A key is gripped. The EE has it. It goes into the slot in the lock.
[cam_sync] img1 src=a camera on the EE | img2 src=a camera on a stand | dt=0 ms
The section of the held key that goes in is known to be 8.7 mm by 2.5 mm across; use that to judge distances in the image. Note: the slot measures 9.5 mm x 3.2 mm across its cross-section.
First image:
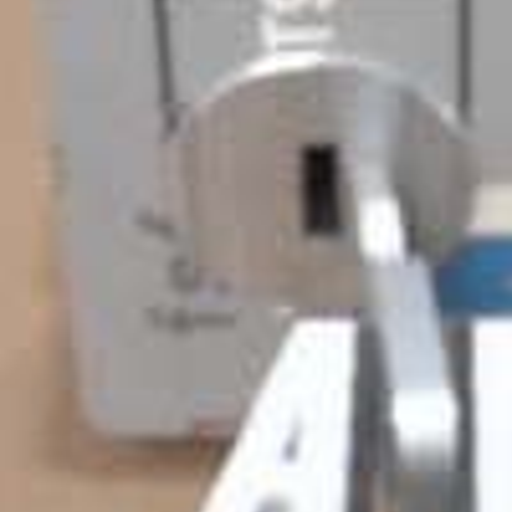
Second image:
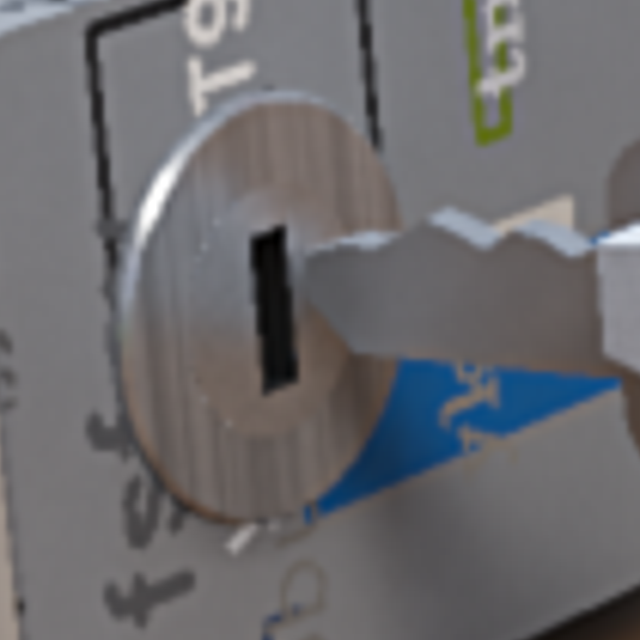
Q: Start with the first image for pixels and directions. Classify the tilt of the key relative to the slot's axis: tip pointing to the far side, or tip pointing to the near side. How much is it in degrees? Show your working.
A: If it were straight, the key would be seen about 35° from end-on
It's seen about 35° from end-on
Its back end leans 35 - 35 = 0°
Answer: 0 degrees
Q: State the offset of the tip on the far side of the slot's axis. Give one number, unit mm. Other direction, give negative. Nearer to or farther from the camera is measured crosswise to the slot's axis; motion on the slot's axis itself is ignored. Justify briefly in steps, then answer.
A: The first image: tip at (367, 178), slot at (320, 191)
The second image: tip at (317, 270), slot at (273, 309)
Let g be the gap along the axis, d the offset away from the first image's camera, and s the offset to the right in the first image
s ≈ 3.7 mm
In the first image it looks -1.1 mm out along the axis: 0.58 g + 0.81 d - 0.01 s = -1.1
In the second image it looks -2.6 mm across the axis (down is positive): 0.95 d - 0.32 s = -2.6
Solving: g = 0.2 mm, d = -1.5 mm
Answer: -1.5
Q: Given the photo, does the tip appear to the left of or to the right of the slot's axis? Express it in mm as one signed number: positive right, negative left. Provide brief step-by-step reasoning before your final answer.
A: Tip at (367, 178), slot at (320, 191)
Gap along the axis ≈ 0.3 mm
Pushed straight in, it lands at (367, 176)
Its miss has a component of 47.1 px right
Scale that way ≈ 12.63 px/mm
Offset = 47.1 / 12.63 = 3.7 mm
Answer: +3.7
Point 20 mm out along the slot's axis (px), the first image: (317, 352)
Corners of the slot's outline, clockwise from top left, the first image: (298, 142), (339, 141), (342, 238), (302, 239)
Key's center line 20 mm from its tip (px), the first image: (393, 336)
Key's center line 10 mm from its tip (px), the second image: (460, 283)
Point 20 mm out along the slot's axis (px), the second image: (545, 349)
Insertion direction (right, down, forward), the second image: [-0.77, -0.08, 0.64]
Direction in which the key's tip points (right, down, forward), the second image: [-0.82, -0.05, 0.57]
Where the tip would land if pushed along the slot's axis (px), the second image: (314, 269)
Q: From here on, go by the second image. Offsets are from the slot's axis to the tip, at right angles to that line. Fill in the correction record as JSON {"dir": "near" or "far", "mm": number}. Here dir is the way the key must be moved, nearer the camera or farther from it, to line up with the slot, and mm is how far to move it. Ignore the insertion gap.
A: {"dir": "near", "mm": 3.1}
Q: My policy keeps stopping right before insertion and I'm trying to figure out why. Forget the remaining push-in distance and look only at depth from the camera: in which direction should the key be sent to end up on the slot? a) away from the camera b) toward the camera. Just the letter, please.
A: b
